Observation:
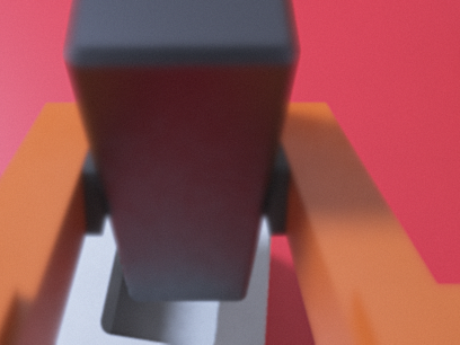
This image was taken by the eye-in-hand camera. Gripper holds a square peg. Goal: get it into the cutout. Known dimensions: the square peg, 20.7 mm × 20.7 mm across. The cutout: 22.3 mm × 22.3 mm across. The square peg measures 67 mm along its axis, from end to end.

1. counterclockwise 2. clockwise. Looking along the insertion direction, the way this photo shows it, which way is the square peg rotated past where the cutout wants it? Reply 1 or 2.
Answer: 1
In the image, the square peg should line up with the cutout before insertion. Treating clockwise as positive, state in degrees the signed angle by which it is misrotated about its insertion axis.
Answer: -8°
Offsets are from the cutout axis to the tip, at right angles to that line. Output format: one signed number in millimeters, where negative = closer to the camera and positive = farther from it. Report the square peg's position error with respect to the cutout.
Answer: 3.2
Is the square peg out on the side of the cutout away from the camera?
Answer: Yes
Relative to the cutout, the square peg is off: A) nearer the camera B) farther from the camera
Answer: B
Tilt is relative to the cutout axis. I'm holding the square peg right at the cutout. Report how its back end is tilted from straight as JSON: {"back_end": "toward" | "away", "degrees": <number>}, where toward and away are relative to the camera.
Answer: {"back_end": "away", "degrees": 4}
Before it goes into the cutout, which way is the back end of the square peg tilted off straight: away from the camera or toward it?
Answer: The back end is tilted 4° away from the camera.
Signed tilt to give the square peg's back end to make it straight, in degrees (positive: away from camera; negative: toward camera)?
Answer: -4°
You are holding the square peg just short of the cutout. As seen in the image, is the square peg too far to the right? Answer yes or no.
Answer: Yes
